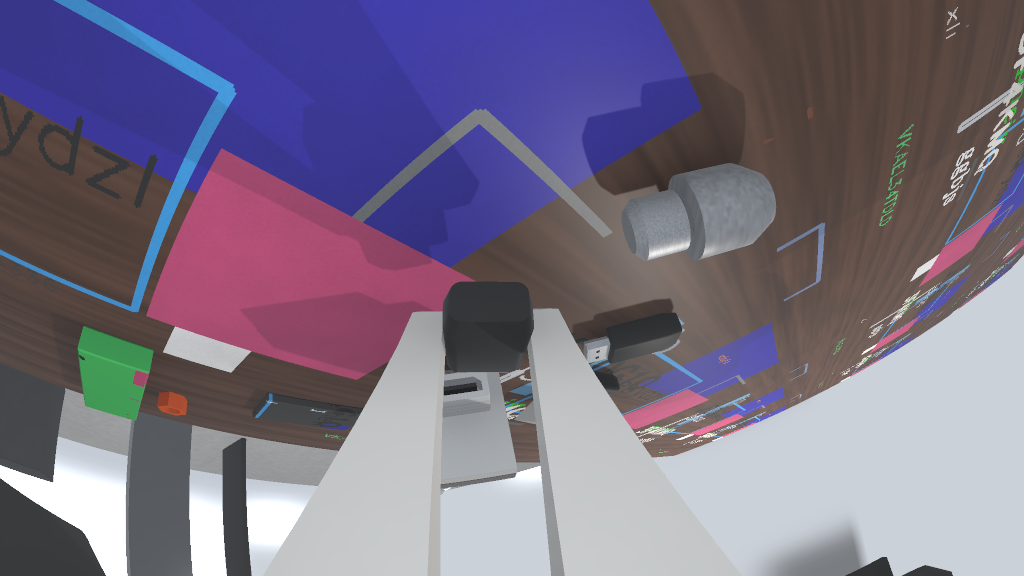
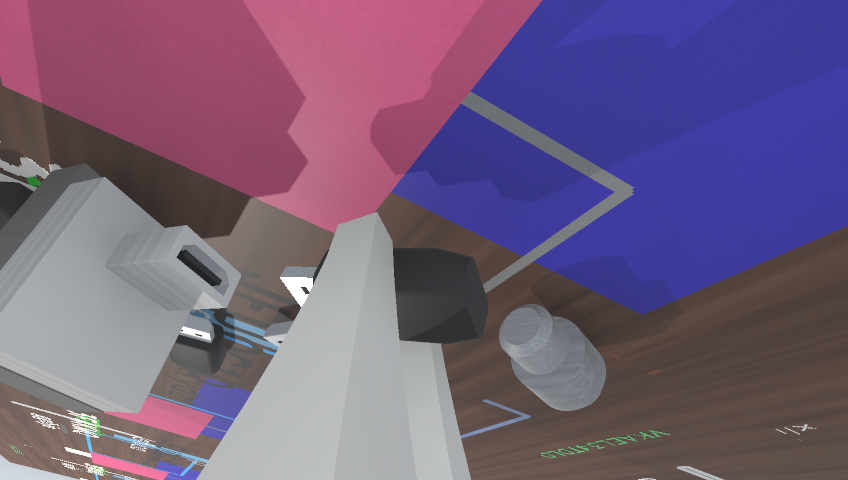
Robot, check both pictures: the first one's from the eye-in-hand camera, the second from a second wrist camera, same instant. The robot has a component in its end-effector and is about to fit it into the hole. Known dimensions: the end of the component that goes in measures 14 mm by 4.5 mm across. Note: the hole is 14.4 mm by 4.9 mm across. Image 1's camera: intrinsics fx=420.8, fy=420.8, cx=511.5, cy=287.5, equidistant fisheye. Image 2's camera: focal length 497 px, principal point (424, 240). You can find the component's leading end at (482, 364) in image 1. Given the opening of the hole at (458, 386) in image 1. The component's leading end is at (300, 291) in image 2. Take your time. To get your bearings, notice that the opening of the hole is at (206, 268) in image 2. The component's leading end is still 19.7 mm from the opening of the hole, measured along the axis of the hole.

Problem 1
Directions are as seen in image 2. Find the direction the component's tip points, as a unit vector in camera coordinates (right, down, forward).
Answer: [-0.92, 0.01, 0.40]

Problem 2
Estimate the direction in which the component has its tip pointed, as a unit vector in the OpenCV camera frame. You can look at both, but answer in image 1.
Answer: [-0.10, 0.48, 0.87]

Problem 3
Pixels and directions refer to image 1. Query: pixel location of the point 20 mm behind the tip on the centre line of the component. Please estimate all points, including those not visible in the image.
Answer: (485, 336)

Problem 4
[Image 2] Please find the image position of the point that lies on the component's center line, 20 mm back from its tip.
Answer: (387, 294)

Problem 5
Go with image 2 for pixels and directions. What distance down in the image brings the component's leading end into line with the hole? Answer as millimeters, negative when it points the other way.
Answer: -6.3

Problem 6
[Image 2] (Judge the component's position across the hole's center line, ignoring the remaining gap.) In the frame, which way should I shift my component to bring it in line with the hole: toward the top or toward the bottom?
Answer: top

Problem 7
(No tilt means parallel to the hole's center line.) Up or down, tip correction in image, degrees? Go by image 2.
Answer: Down 4.9°

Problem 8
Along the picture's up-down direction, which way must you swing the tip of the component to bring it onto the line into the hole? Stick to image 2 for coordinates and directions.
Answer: Downward

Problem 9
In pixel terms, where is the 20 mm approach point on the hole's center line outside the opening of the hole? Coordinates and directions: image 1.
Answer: (453, 361)

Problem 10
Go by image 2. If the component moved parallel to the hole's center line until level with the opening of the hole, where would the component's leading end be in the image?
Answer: (225, 296)

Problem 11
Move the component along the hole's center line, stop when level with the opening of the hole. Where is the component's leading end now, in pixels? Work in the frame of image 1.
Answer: (484, 388)

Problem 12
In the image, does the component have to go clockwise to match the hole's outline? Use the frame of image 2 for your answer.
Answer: No.

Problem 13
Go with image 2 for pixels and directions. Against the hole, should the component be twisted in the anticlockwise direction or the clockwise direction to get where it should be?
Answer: anticlockwise

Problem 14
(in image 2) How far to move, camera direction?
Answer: 4.9 mm toward the camera.

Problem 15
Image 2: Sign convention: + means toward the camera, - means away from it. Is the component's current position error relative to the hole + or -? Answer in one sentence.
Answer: The error is -.

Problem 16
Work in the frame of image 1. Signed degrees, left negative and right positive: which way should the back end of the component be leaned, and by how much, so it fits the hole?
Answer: -2.5°

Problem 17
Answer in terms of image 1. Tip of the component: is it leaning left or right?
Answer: Left.
